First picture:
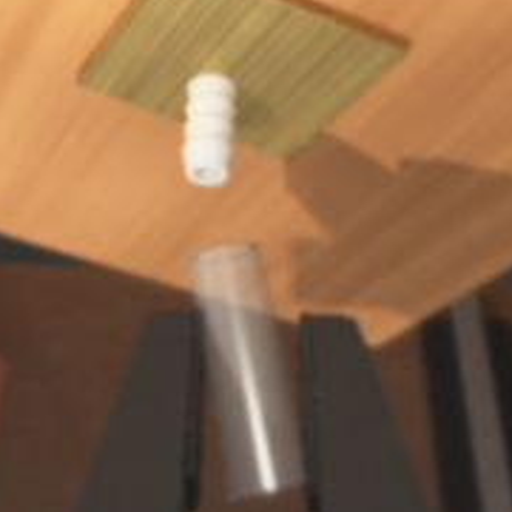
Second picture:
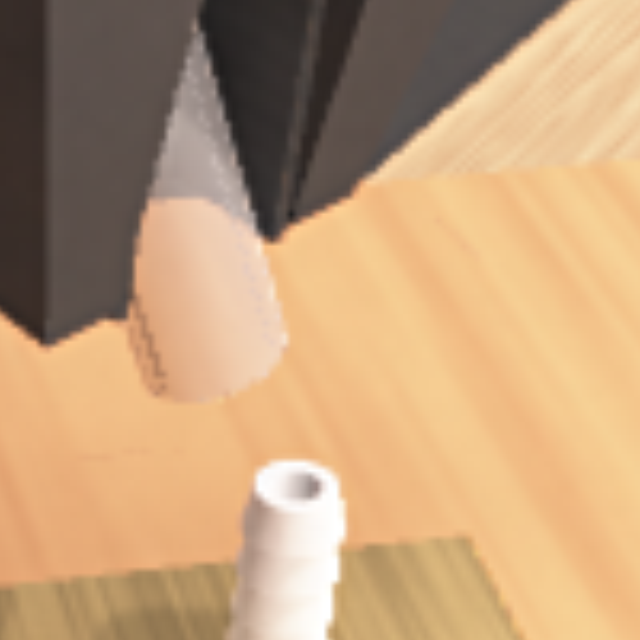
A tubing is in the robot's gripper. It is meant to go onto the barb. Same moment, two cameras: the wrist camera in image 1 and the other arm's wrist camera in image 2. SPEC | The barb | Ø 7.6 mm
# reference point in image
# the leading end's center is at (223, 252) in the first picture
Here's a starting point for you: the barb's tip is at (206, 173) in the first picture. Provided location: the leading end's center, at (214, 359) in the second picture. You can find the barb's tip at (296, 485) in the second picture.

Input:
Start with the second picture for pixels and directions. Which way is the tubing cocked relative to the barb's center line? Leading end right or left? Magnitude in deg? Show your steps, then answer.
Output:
Leading end at (214, 359)
10 mm back along its center line: (176, 236)
If it were straight, that would be at (226, 230)
The difference has a component of 49.1 px left
At about 15.04 px/mm, that's 49.1 / 15.04 = 3.3 mm
Its rear end leans asin(3.3 / 10) = 19° that way, so its leading end points right
Answer: 19° right

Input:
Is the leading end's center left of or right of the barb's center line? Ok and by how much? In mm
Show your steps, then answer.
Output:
Leading end at (214, 359), barb at (296, 485)
Gap along the axis ≈ 8.4 mm
Pushed straight on, it lands at (206, 458)
Its miss has a component of 93.0 px left
Scale that way ≈ 14.07 px/mm
Offset = 93.0 / 14.07 = 6.6 mm
Answer: 6.6 mm left

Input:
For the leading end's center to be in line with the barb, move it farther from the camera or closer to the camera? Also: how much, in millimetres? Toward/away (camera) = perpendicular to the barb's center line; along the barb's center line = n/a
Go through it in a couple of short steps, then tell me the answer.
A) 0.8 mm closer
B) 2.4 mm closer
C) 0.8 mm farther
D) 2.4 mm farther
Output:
The second picture: leading end at (214, 359), barb at (296, 485)
The first picture: leading end at (223, 252), barb at (206, 173)
Let g be the gap along the axis, d the offset away from the second picture's camera, and s the offset to the right in the second picture
s ≈ -6.6 mm
In the second picture it looks 8.0 mm out along the axis: 0.81 g + 0.58 d + 0.01 s = 8.0
In the first picture it looks 3.1 mm across the axis (right is positive): -0.7 d - 0.72 s = 3.1
Solving: g = 8.3 mm, d = 2.4 mm
Answer: B
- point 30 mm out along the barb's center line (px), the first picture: (192, 402)
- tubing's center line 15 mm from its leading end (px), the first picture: (247, 370)
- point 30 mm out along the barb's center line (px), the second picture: (344, 91)
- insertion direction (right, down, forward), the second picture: [-0.01, 0.70, 0.71]
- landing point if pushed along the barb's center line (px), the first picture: (226, 198)

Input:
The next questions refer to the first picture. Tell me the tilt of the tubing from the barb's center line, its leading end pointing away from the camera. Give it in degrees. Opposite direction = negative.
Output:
-13

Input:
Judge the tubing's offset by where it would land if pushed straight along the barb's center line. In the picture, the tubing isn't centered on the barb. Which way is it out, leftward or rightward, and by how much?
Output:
Rightward, 3.1 mm

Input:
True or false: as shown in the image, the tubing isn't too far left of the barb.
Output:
True
